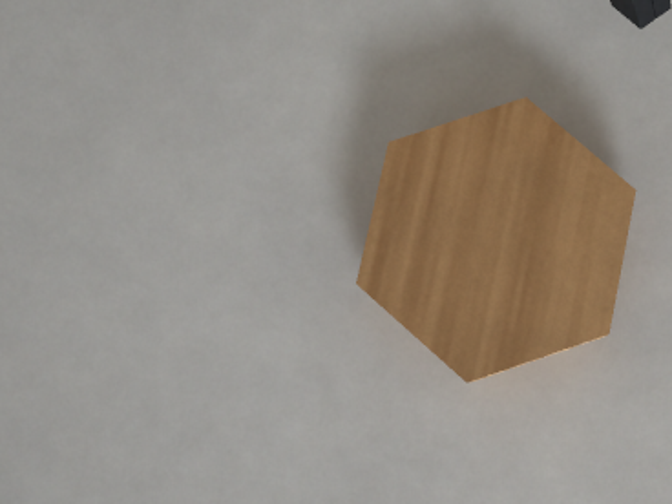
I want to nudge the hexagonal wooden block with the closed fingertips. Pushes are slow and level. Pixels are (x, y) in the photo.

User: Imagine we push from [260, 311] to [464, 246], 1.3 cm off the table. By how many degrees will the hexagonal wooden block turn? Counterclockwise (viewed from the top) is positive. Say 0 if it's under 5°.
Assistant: 0
